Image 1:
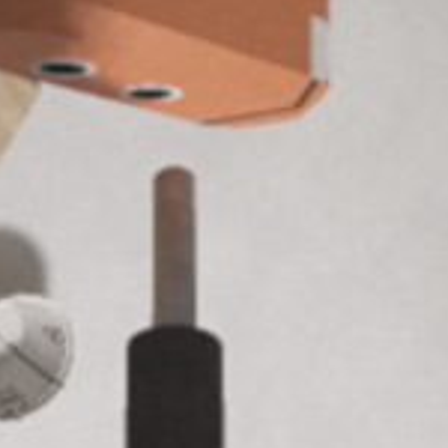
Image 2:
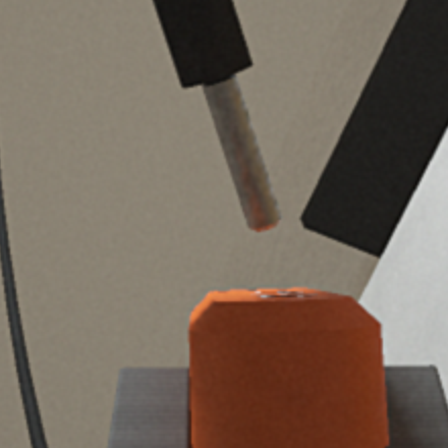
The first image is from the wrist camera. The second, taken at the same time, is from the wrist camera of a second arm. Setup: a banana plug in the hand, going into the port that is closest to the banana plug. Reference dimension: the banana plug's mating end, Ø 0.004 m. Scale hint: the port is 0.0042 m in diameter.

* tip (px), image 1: x=174, y=173
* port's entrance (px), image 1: x=150, y=92
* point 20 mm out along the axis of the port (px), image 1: x=146, y=308
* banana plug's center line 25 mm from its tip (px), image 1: x=174, y=422
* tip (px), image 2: x=266, y=226
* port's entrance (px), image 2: x=277, y=292
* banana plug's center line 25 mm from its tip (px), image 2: x=197, y=15
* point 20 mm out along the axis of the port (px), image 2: x=268, y=111
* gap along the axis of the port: 7.3 mm
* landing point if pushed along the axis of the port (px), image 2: x=269, y=292
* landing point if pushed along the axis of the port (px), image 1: x=175, y=97
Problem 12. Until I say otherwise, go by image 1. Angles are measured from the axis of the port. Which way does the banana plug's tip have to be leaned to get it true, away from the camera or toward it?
Toward
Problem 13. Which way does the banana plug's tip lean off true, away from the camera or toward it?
Away
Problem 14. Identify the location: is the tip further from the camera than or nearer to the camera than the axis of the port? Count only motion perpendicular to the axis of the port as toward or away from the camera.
further
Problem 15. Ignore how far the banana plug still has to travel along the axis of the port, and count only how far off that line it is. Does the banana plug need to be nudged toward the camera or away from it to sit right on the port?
Toward it
